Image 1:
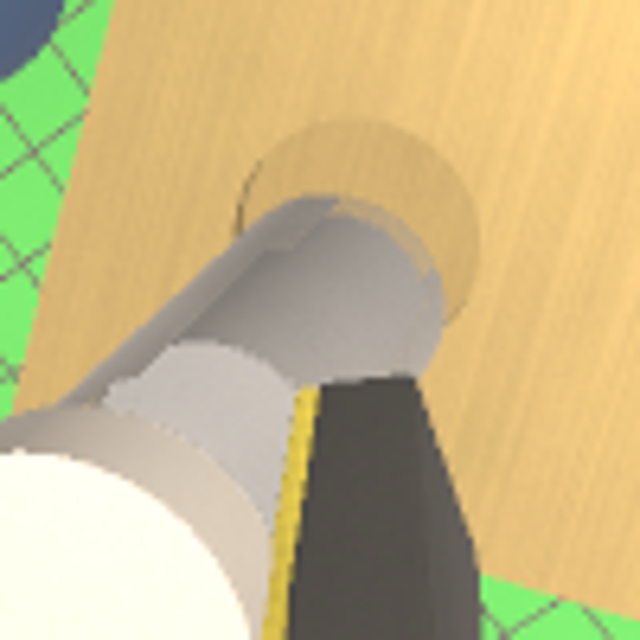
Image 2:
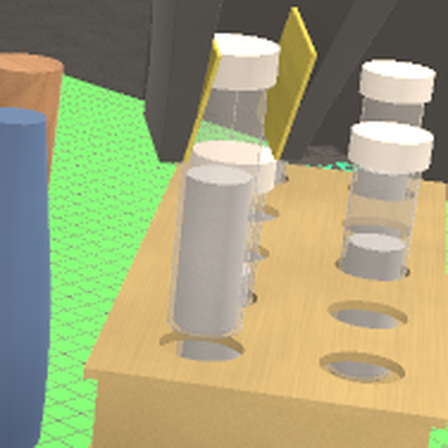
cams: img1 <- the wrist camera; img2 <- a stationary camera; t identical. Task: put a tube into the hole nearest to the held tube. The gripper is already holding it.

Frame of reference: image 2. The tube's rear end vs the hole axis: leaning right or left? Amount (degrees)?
1 degree left
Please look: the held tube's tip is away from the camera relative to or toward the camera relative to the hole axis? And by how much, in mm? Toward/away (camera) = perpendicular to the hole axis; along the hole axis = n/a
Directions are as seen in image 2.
4 mm toward
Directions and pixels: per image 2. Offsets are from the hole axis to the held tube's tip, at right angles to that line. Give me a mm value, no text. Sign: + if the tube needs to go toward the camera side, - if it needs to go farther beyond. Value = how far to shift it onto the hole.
-4
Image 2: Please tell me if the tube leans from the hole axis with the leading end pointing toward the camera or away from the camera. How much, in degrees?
0 degrees
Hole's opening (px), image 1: (356, 240)
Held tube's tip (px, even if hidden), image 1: (336, 300)
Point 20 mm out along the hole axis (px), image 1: (309, 300)
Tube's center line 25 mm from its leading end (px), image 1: (264, 387)
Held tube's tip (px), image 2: (204, 327)
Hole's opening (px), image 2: (201, 345)
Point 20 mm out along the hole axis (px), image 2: (210, 272)
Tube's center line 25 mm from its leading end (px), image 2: (213, 234)
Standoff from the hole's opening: 6 mm
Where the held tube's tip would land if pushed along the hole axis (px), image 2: (201, 350)
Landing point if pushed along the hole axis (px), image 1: (350, 281)
